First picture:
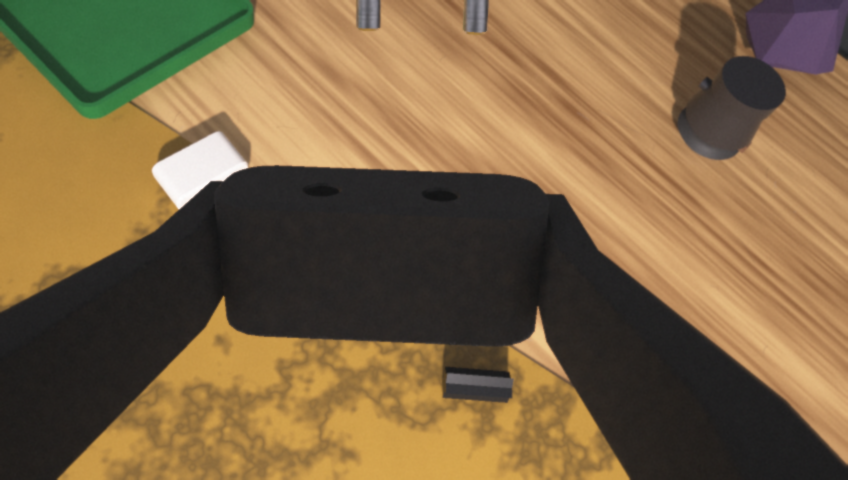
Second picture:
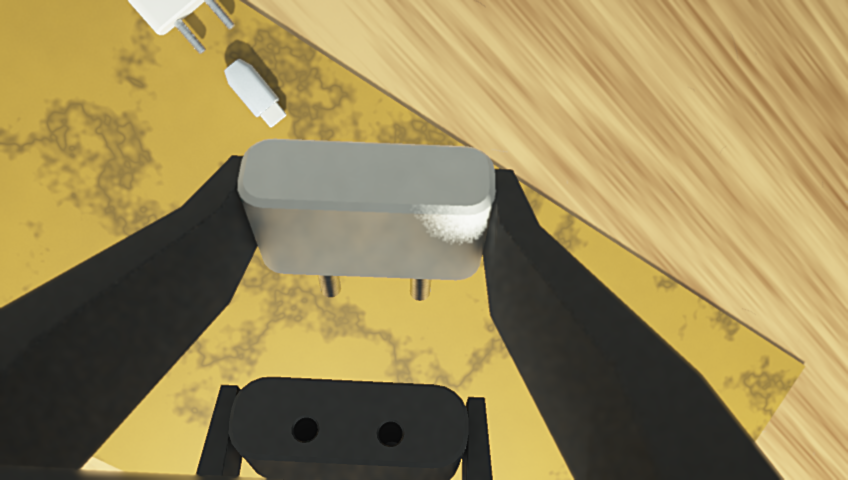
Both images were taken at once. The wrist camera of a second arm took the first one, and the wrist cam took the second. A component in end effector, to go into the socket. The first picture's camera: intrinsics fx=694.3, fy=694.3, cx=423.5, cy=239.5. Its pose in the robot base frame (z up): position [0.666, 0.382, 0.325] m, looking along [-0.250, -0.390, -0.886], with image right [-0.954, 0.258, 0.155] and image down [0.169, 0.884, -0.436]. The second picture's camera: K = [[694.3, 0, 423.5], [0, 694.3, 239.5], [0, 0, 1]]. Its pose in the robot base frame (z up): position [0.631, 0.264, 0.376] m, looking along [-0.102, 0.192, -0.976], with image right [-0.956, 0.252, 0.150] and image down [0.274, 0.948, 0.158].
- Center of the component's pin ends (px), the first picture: (421, 31)
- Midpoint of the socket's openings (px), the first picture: (381, 191)
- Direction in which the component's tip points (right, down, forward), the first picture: [-0.03, 0.91, 0.42]
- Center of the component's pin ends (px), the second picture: (375, 291)
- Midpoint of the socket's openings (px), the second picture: (347, 430)
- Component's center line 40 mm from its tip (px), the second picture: (368, 184)
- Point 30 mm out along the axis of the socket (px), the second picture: (337, 388)
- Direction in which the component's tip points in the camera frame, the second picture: [-0.03, 0.50, 0.87]
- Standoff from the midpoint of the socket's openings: 21.5 mm
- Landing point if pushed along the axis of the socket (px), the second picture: (378, 329)
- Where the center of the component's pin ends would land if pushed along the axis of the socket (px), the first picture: (418, 147)
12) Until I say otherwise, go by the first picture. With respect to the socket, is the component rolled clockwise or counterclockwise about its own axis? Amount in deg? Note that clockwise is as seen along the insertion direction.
Counterclockwise, 1°
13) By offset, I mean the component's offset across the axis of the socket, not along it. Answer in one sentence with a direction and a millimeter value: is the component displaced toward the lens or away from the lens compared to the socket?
It is displaced 24.2 mm away from the lens.
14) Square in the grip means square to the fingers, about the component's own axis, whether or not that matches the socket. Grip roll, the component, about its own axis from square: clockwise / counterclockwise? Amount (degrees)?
Counterclockwise, 1°
